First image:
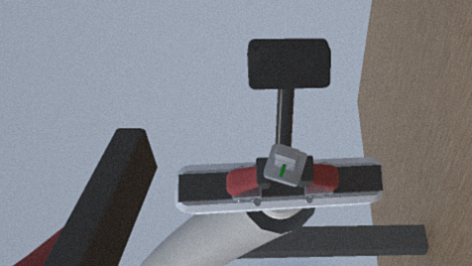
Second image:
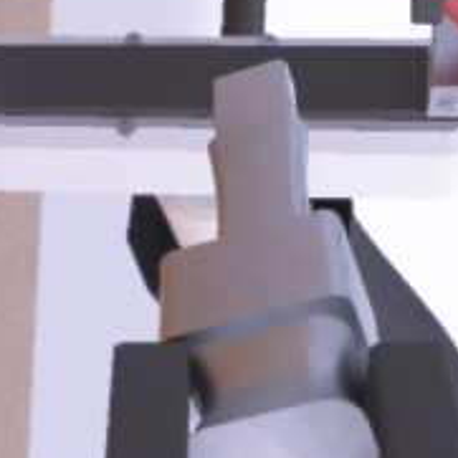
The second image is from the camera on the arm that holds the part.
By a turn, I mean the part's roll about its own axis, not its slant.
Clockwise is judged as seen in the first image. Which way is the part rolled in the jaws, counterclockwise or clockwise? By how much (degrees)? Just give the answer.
Clockwise, 19.4 deg

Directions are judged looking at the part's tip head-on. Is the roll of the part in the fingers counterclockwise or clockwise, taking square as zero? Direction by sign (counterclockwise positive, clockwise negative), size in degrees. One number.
-19.4

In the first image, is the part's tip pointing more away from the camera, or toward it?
Toward
